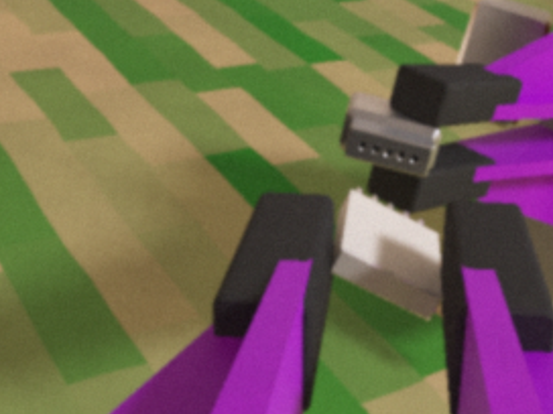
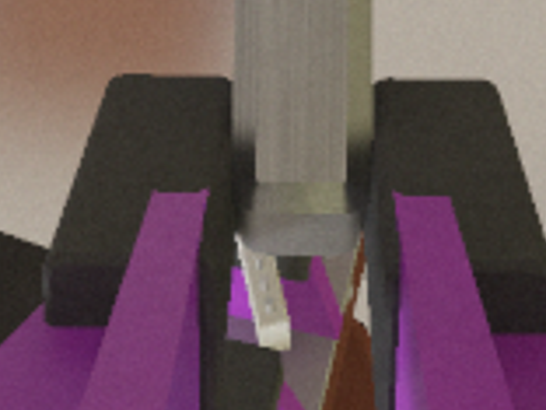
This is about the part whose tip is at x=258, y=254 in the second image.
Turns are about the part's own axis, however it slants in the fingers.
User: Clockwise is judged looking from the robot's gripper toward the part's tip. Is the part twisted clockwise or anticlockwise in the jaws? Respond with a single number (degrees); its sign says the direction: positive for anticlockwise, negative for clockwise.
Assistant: -26

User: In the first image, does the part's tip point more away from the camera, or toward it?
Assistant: Away
